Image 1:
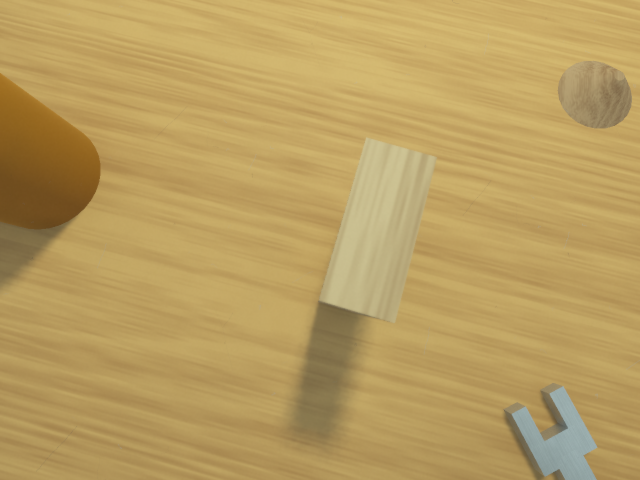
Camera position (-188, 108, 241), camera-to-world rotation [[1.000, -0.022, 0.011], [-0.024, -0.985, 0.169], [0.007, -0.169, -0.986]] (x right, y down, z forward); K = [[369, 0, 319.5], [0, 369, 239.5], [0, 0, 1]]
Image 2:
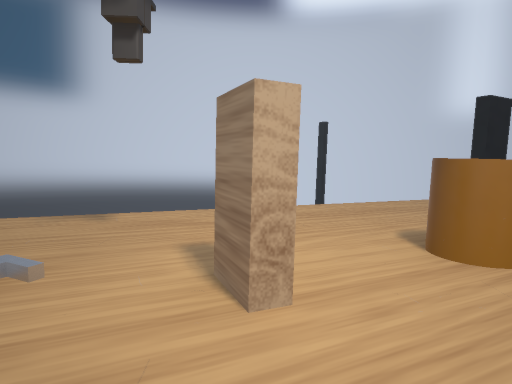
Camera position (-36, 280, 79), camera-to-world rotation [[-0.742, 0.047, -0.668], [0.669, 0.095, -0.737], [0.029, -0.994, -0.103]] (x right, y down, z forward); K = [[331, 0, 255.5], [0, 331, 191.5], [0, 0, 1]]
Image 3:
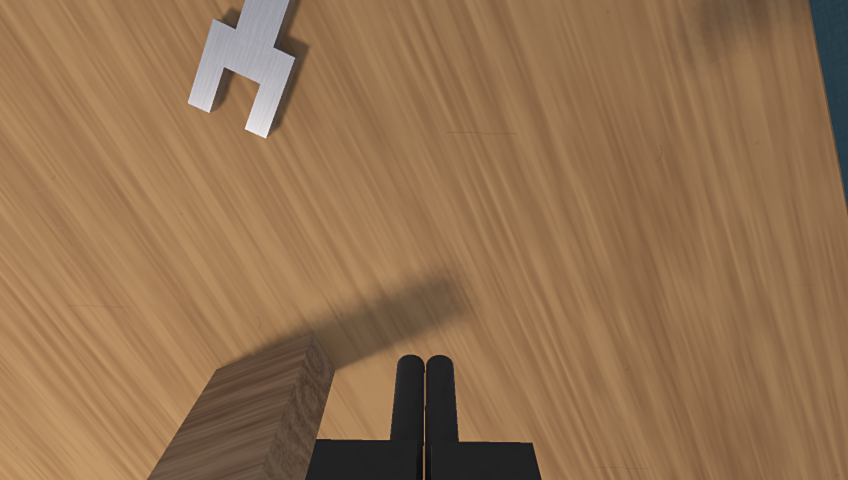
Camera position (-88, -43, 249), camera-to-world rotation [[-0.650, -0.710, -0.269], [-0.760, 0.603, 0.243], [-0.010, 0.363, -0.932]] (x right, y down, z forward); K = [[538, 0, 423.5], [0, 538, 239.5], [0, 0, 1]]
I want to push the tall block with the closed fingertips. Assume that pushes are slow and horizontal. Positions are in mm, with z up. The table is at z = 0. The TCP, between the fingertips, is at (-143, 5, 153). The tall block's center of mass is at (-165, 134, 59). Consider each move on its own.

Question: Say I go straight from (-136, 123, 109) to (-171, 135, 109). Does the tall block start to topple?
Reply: Yes

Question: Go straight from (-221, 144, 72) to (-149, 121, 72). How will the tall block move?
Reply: It starts to tip over.
